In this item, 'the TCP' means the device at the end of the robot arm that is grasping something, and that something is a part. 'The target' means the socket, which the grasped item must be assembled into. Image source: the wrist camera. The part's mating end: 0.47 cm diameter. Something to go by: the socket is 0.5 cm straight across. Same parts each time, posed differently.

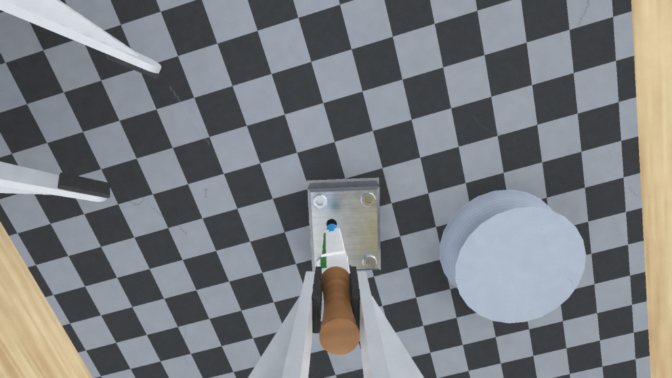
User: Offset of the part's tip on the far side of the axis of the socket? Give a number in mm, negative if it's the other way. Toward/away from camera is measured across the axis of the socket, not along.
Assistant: -3.6

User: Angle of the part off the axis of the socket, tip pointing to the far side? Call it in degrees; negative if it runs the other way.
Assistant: 1

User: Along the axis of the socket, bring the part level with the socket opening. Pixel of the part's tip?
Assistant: (332, 216)

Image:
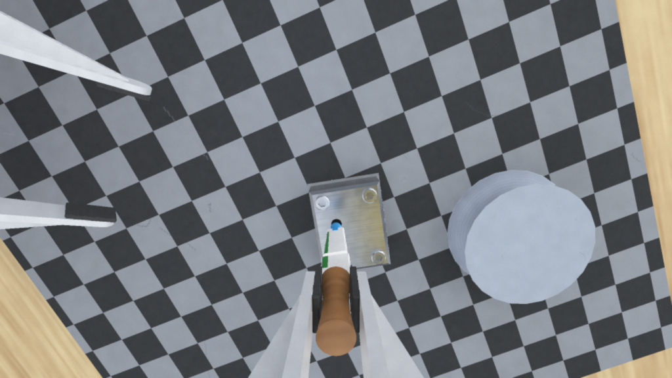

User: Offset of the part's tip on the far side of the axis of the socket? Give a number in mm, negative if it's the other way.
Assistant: -4.1

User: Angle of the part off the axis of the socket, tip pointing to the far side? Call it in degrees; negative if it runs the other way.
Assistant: -1

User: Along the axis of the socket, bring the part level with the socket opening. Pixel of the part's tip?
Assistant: (335, 215)

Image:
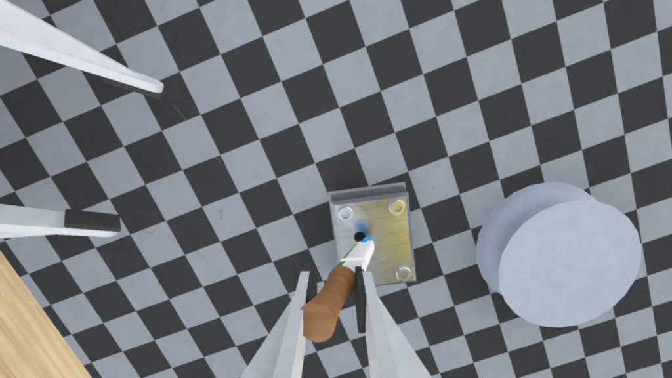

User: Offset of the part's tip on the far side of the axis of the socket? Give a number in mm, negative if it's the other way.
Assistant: 0.8

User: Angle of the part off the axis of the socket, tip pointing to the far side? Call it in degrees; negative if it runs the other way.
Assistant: 10

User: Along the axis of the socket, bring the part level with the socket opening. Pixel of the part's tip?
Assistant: (366, 237)

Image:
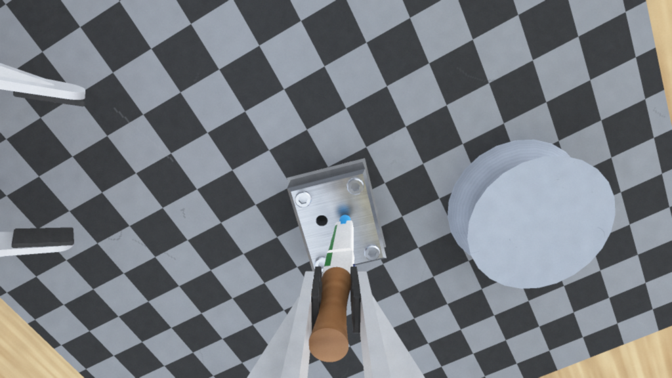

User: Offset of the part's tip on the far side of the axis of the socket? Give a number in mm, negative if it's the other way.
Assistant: -1.1

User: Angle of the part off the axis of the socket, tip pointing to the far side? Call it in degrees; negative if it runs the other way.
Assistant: 0

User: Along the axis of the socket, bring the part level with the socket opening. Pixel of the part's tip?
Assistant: (345, 218)

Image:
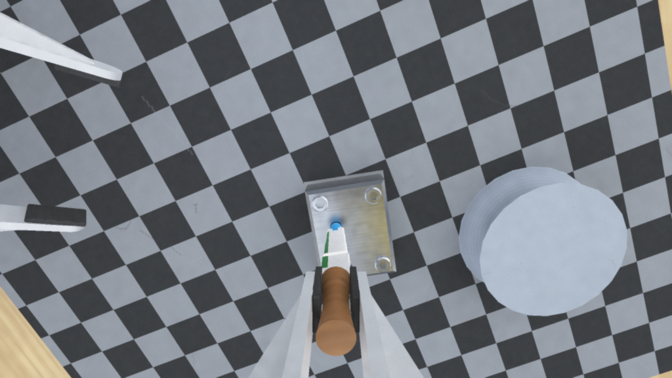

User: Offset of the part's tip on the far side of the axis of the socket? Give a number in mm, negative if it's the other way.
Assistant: 0.0

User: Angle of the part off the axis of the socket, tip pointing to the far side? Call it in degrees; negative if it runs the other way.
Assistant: 0

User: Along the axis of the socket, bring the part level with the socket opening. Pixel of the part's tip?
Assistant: (335, 227)
